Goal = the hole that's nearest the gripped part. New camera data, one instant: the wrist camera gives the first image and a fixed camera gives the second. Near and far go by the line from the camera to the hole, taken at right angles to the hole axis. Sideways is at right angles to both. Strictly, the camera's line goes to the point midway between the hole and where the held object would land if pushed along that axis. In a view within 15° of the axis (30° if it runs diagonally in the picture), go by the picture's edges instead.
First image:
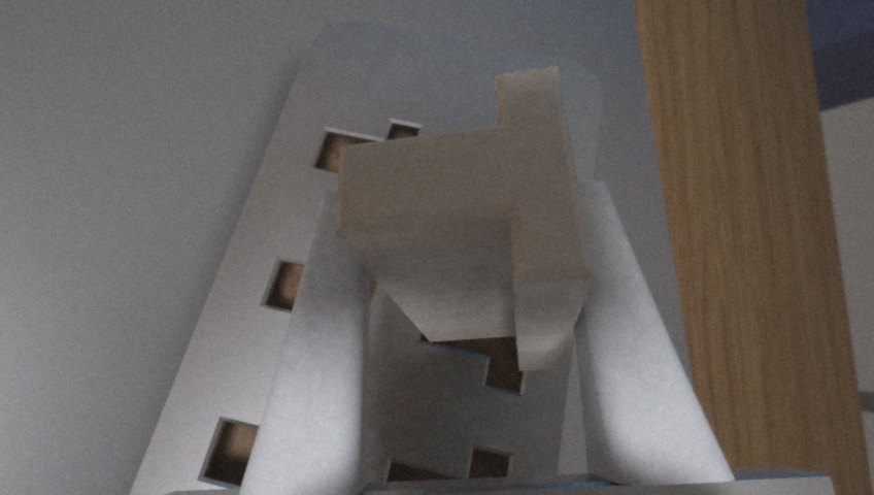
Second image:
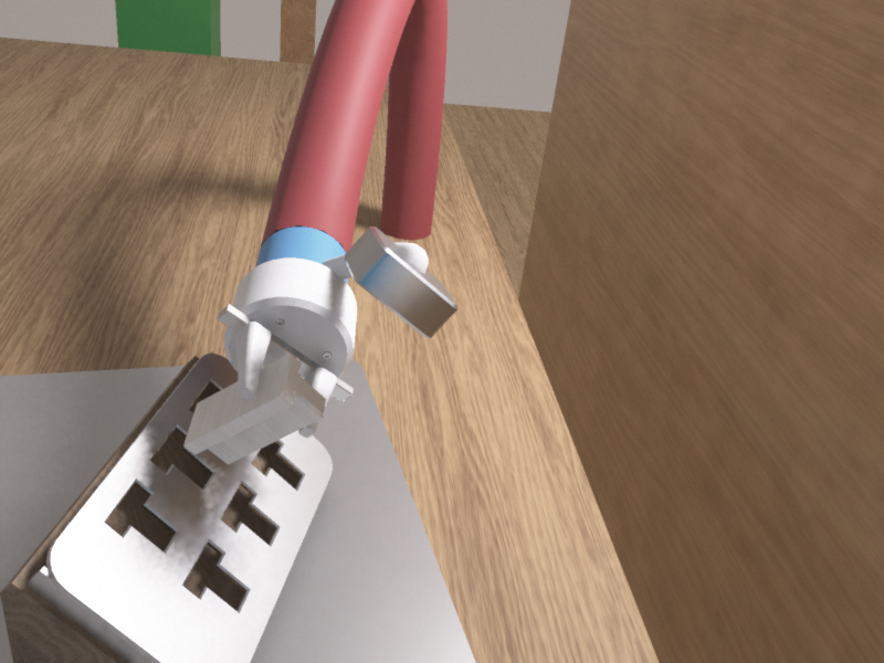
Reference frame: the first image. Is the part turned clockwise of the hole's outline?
No.

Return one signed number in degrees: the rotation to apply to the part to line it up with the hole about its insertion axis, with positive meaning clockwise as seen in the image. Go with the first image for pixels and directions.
15

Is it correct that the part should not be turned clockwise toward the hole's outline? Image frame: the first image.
No

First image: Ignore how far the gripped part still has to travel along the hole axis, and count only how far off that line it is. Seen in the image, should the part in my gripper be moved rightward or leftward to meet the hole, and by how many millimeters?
Leftward, 1.0 mm

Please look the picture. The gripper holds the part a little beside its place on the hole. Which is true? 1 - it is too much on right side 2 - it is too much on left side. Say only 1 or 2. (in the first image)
1

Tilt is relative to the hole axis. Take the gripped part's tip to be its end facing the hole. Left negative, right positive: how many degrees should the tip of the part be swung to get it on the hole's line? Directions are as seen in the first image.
-10°

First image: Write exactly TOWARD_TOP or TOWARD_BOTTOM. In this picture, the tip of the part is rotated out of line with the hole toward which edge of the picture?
TOWARD_BOTTOM
